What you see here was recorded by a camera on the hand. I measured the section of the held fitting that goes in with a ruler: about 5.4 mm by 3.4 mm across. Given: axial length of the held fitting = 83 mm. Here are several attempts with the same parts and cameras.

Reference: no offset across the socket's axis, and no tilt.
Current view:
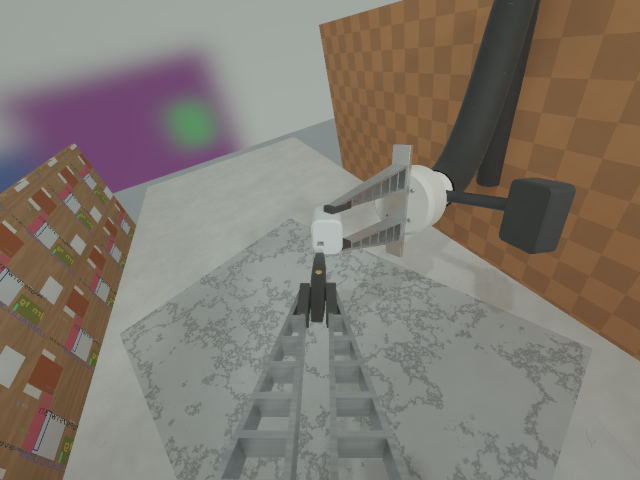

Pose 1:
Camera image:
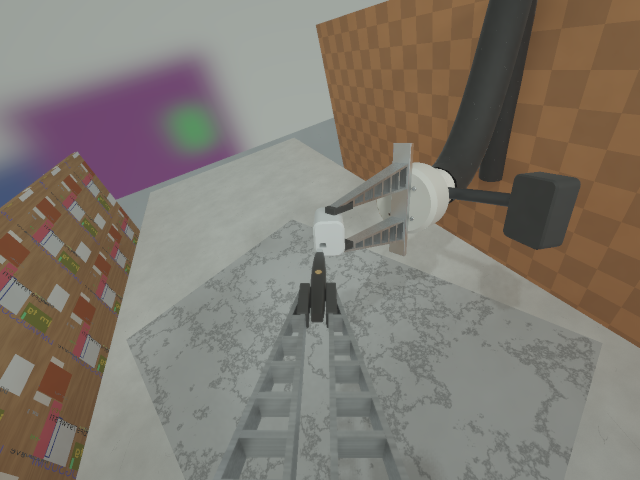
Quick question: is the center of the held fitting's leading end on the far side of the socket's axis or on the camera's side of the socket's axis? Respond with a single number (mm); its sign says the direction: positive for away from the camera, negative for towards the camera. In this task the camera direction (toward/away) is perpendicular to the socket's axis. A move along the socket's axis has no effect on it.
-1.0

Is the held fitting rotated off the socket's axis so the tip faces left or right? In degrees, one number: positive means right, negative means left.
0

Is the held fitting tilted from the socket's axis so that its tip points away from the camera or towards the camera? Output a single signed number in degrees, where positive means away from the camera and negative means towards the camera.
0
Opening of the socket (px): (322, 245)
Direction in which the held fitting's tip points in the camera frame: [0.02, -0.40, 0.92]

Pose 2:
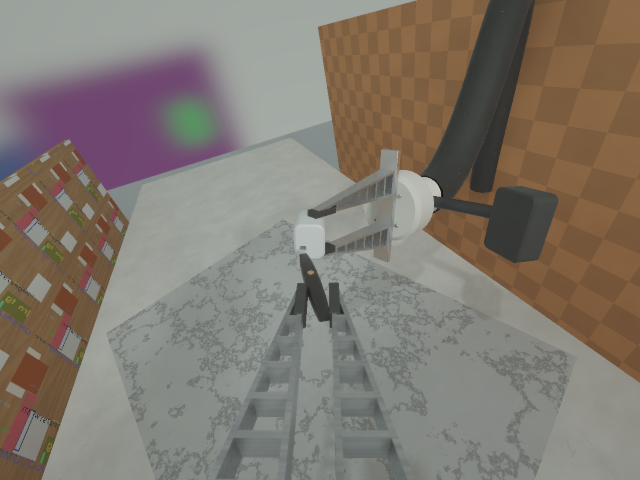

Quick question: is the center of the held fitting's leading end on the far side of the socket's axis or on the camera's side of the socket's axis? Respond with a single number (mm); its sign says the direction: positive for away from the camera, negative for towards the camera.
-1.9

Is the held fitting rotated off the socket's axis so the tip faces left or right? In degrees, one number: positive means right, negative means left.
-13

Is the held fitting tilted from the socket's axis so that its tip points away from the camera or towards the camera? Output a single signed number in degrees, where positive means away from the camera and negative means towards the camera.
+3
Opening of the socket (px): (302, 248)
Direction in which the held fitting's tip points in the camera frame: [-0.21, -0.38, 0.90]

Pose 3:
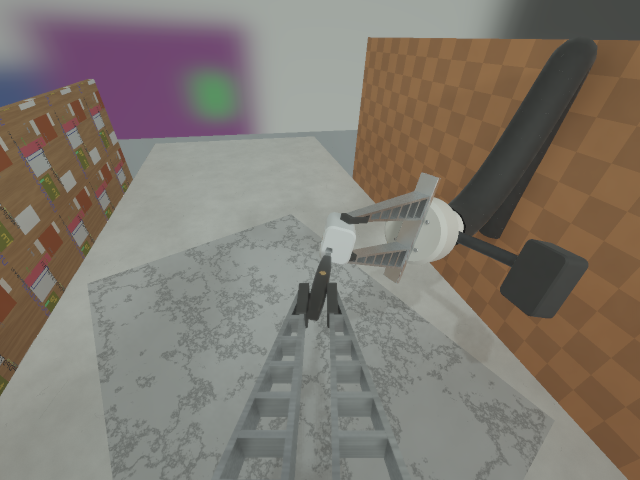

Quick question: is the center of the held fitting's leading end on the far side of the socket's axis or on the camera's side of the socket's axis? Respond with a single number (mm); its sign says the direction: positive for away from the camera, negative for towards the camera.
+1.7

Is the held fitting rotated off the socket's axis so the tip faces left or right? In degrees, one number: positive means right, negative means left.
+2

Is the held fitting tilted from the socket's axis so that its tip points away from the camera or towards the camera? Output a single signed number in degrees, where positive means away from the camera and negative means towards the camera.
+1
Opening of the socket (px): (329, 250)
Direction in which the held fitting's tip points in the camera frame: [0.12, -0.34, 0.93]

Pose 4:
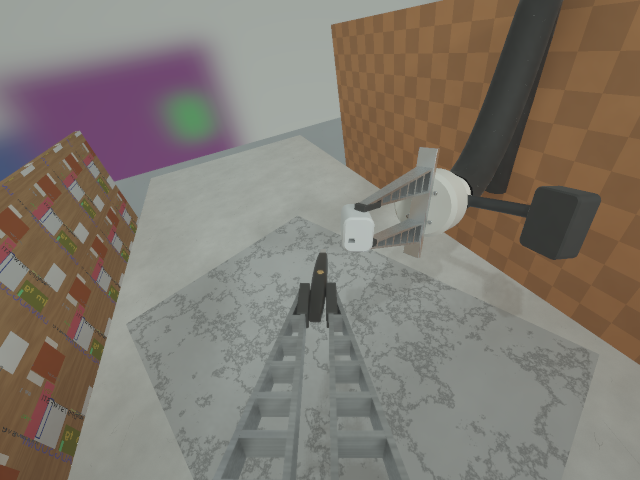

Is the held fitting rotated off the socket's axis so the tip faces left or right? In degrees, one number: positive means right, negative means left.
+3

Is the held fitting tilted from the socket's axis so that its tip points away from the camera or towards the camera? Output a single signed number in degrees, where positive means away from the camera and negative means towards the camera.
0
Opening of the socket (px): (351, 240)
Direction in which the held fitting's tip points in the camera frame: [0.07, -0.39, 0.92]

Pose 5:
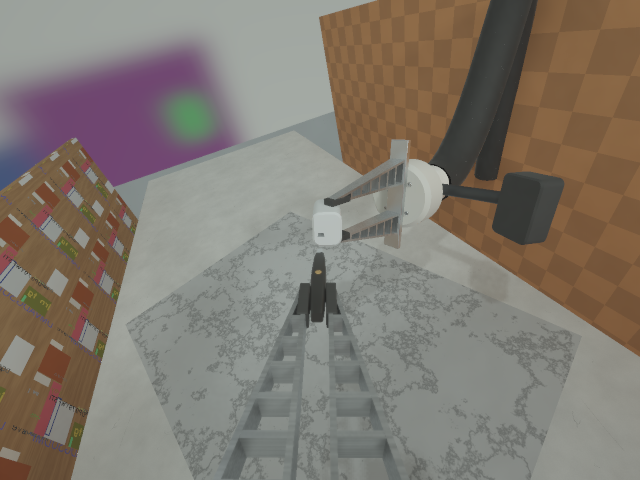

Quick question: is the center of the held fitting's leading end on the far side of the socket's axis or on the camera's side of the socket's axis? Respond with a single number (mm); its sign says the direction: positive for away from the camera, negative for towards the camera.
+1.8

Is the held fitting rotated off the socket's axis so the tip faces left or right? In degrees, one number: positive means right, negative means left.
0

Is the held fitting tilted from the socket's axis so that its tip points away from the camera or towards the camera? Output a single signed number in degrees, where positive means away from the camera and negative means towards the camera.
+1
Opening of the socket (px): (320, 235)
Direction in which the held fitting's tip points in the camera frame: [0.02, -0.40, 0.92]

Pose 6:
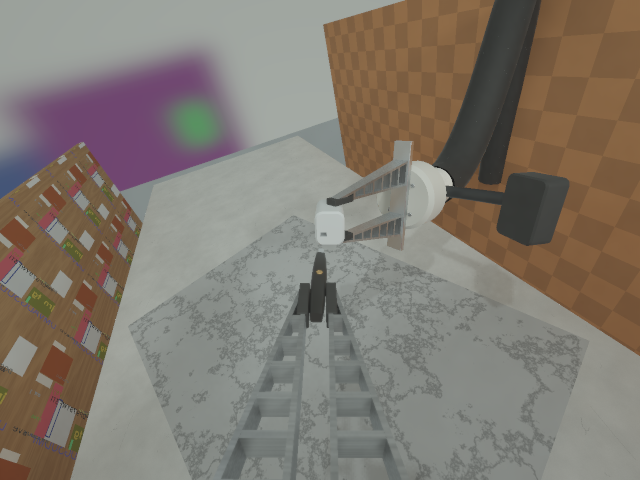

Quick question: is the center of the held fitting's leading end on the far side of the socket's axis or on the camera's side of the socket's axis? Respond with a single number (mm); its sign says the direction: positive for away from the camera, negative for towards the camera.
+3.0

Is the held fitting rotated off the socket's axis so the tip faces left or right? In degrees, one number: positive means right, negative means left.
0

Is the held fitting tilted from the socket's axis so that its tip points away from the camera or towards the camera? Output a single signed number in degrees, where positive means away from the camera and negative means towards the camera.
0
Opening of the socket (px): (323, 234)
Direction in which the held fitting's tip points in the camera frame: [0.03, -0.40, 0.92]

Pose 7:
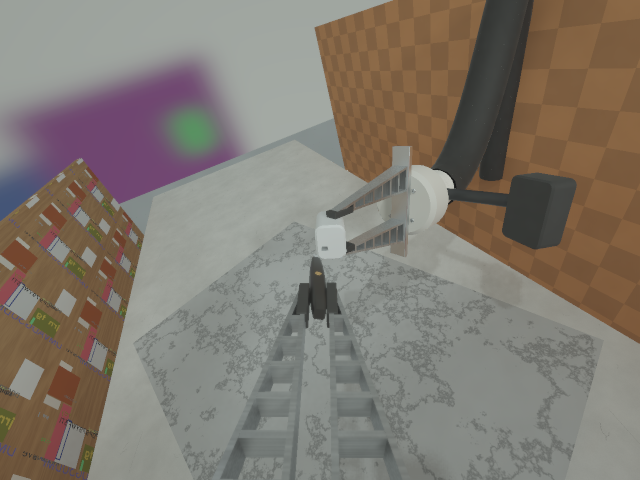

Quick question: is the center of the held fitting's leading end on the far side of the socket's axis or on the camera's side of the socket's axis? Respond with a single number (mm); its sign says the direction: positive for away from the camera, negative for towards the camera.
-0.6

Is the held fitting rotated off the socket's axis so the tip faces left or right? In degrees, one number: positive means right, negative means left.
-3

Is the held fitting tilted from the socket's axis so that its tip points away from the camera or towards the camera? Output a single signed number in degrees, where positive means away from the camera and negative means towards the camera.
+5
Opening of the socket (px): (324, 248)
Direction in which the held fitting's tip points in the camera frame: [-0.04, -0.32, 0.95]
